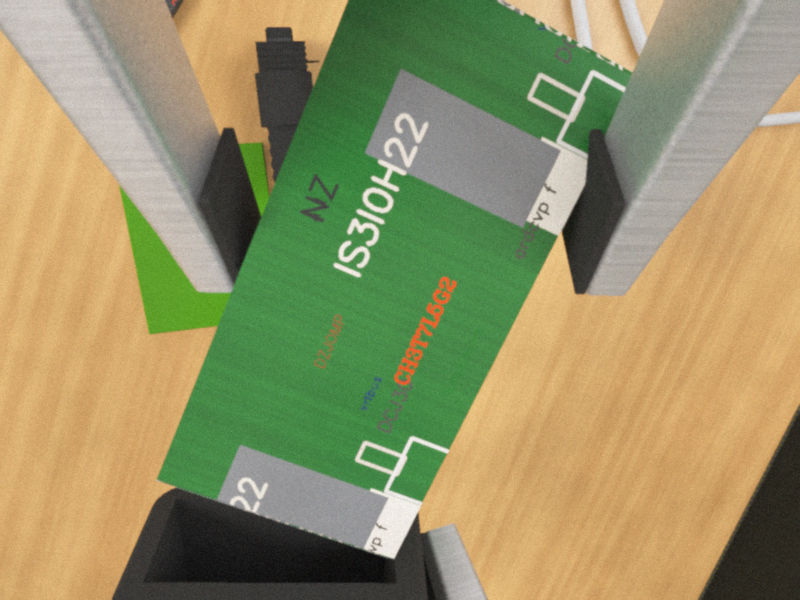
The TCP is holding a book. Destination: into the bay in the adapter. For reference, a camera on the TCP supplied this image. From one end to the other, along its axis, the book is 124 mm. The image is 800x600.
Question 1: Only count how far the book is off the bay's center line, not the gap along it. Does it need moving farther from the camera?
No.
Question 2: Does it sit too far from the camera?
Yes.
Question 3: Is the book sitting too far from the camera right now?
Yes
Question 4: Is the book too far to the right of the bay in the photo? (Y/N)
Y
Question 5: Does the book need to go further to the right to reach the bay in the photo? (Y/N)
N
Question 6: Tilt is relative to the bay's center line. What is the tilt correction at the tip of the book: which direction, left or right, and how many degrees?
Right, 22°
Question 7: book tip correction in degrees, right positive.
22
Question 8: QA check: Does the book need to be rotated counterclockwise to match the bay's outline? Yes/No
Yes
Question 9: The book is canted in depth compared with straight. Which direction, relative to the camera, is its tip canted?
Toward the camera
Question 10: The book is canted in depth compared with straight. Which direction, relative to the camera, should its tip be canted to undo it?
Away from the camera
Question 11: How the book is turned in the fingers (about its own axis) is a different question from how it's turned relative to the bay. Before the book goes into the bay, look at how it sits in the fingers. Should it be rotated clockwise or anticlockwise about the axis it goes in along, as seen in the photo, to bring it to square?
It should be rotated clockwise.
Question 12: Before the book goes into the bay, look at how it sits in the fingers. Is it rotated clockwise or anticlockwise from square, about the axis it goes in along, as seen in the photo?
It's rotated anticlockwise from square.
